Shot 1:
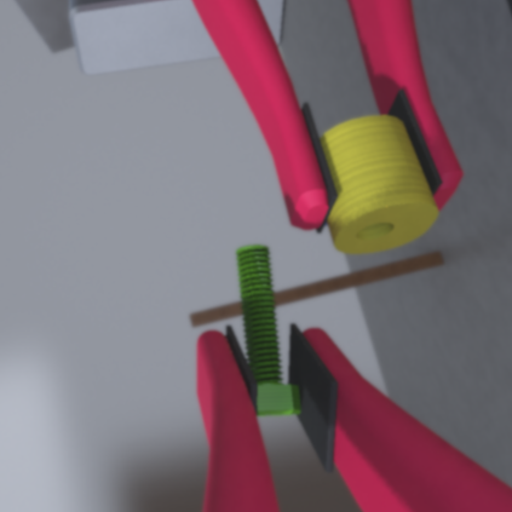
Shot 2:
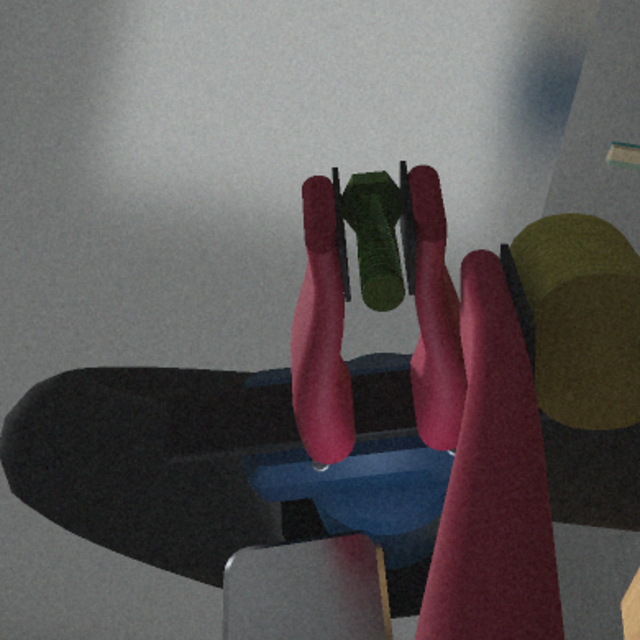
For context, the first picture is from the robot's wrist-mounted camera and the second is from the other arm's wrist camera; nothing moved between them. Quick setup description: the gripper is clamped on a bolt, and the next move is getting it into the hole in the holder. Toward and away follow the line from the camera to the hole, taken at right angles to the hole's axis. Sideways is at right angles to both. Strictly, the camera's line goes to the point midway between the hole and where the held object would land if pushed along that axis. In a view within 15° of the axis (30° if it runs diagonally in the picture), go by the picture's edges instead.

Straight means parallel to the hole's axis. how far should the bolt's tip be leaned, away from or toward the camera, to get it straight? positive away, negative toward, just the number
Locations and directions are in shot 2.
-10°
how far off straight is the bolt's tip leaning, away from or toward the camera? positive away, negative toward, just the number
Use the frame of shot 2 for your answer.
+10°
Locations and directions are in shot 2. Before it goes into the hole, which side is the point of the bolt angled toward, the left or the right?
It's angled toward the right.
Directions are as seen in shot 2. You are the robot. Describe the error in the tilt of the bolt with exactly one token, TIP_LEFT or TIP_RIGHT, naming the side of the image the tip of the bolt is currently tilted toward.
TIP_RIGHT
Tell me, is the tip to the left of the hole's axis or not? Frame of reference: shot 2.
Yes
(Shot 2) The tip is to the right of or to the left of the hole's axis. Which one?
Left
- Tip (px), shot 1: (252, 249)
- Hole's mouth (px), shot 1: (375, 231)
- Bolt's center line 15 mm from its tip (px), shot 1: (261, 335)
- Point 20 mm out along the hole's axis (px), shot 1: (412, 340)
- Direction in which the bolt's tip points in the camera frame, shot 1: [-0.03, -0.95, 0.32]
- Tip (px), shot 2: (383, 294)
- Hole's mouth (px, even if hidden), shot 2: (554, 282)
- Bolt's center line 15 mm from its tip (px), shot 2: (376, 236)
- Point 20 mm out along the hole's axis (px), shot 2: (530, 226)
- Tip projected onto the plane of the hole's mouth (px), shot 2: (383, 299)
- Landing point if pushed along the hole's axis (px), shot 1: (250, 242)
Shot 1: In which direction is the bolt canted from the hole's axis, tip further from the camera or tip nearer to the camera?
Nearer
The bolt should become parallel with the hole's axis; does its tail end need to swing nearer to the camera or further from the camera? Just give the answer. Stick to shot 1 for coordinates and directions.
Nearer
